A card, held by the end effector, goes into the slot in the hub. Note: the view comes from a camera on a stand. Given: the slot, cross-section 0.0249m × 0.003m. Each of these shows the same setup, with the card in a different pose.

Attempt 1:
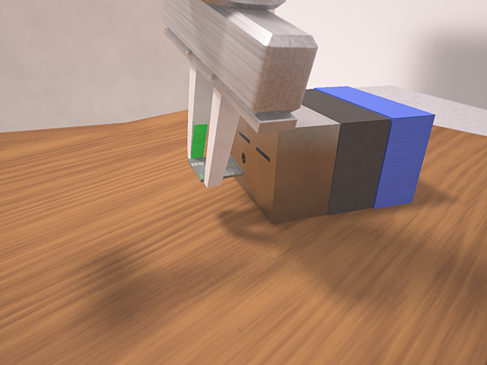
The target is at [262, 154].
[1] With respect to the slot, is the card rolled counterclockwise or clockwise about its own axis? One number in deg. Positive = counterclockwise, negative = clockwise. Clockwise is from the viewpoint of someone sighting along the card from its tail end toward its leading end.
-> -14
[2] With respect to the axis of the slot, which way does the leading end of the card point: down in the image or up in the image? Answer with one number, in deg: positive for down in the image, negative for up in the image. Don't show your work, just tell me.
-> -2
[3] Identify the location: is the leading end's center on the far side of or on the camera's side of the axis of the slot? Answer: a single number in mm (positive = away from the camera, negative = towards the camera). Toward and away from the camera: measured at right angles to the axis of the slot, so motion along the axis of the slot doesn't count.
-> +2.5
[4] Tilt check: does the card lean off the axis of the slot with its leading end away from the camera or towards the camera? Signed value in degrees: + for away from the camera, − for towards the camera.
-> +9
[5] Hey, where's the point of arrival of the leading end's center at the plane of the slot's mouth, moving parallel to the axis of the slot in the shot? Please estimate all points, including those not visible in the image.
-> [262, 161]

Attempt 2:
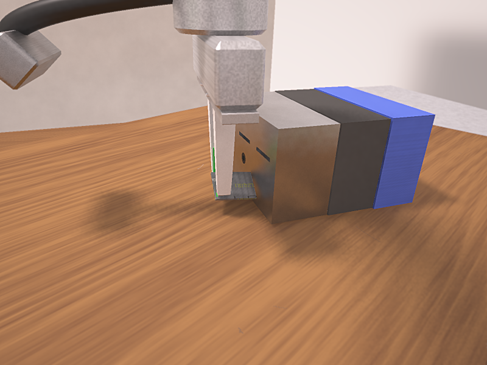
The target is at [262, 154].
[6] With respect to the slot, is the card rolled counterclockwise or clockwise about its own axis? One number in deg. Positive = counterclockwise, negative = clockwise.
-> -31
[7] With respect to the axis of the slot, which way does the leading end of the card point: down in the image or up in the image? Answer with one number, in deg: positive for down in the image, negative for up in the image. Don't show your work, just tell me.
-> +6
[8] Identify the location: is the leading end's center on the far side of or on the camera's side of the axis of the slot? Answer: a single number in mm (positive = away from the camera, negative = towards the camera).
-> +23.5
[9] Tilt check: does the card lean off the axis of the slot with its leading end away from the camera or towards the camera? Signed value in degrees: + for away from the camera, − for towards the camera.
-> -1
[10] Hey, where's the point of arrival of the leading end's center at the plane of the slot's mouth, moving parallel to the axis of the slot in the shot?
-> [254, 184]

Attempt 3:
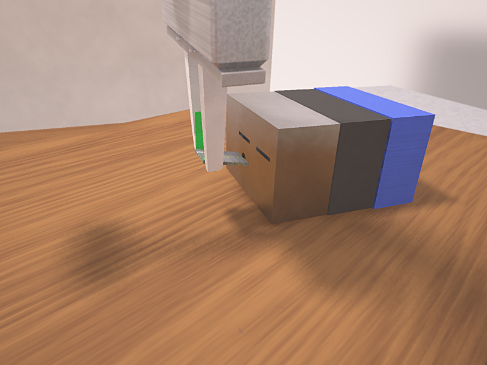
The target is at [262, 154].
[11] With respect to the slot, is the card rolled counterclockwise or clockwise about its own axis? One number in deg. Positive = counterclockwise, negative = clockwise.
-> +2
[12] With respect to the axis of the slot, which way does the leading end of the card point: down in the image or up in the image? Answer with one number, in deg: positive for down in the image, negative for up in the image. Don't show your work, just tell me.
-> +9
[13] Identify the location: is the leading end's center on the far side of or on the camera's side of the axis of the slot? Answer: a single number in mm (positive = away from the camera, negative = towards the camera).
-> -1.8
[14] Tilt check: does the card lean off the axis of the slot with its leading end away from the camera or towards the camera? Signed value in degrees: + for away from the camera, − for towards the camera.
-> +4
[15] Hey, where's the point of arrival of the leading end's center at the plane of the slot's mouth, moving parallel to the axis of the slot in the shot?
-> [264, 156]

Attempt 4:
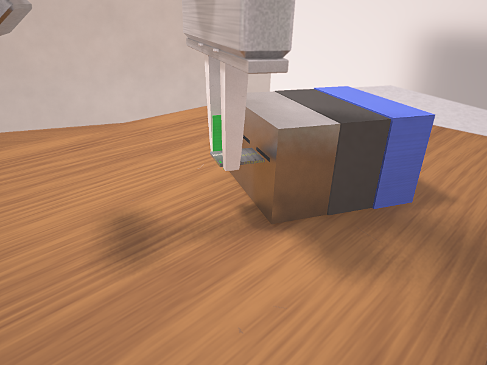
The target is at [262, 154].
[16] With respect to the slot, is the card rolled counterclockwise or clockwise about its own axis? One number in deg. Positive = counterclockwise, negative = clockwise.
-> 0
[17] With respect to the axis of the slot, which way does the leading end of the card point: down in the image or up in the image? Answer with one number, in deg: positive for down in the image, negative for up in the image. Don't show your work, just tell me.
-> 0
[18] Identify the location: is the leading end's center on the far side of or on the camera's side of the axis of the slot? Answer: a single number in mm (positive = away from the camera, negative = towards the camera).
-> 0.0
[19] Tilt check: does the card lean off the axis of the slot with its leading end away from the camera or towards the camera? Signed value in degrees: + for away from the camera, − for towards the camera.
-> 0
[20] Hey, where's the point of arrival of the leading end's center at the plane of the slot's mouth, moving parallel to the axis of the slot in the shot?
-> [262, 154]

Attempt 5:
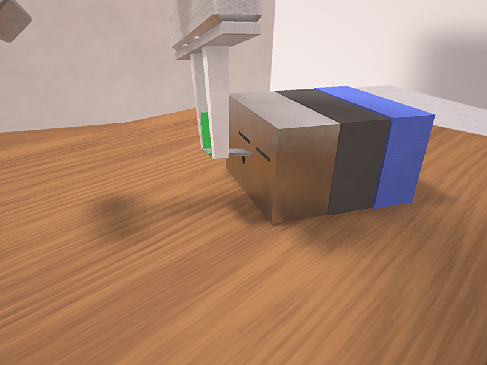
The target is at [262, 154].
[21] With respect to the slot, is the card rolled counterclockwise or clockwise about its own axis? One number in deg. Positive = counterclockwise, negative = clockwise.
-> +12
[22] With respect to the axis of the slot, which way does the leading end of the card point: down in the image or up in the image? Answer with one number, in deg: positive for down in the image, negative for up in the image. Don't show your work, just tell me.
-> +6
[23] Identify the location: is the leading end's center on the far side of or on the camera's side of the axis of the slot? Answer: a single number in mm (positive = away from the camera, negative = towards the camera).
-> +4.7
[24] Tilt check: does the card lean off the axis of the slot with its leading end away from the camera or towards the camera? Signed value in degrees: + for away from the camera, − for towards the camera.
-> -1
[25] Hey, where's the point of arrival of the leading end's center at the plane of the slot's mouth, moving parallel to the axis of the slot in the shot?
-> [260, 151]

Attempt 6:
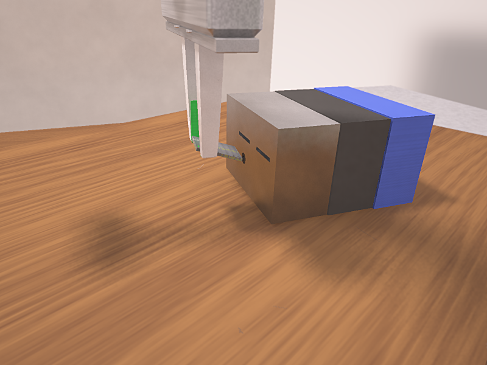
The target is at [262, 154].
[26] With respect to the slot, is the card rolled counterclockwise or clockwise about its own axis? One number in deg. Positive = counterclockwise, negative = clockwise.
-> -1
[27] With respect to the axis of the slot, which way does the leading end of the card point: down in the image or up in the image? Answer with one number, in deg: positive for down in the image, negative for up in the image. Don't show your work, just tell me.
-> +18
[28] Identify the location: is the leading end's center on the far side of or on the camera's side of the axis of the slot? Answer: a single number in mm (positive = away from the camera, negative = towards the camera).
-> -0.8
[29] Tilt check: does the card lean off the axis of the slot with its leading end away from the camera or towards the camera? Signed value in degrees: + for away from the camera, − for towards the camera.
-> +2
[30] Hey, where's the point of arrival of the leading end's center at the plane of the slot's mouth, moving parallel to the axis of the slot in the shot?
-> [263, 151]

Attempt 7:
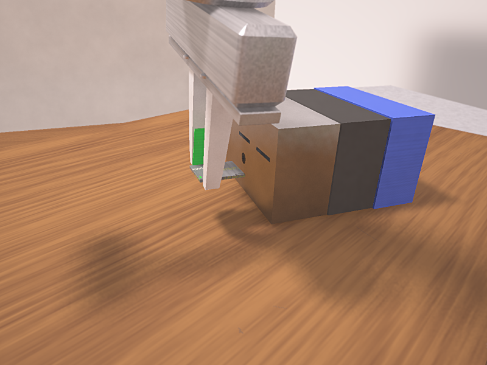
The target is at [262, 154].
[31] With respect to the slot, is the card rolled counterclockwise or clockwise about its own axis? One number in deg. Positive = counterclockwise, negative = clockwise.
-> -1
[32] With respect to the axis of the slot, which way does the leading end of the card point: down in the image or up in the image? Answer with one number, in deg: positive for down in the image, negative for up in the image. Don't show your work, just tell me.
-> 0
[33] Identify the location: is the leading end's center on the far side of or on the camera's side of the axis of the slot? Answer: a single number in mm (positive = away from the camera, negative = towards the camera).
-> +1.5
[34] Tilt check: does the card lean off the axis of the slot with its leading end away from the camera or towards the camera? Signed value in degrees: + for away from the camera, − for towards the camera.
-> +4
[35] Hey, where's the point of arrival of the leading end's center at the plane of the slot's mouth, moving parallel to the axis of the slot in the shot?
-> [263, 165]

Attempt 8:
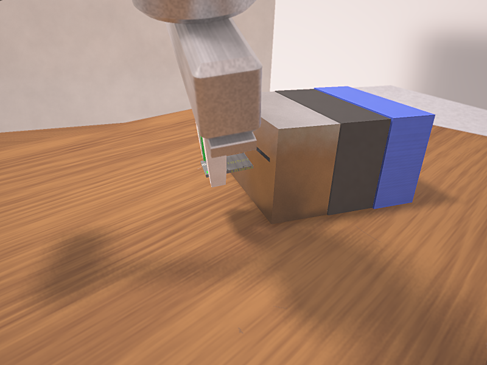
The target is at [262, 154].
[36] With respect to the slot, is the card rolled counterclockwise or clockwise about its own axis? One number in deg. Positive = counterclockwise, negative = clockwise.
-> +1
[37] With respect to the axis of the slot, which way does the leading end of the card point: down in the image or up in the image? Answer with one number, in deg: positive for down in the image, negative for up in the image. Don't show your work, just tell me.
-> -5
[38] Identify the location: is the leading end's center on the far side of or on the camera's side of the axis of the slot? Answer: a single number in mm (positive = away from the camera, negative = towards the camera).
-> -4.3
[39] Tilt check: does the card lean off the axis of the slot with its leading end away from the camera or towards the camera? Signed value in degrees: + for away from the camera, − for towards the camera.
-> -8
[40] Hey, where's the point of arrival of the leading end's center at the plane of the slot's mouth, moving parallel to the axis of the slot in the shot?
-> [265, 158]
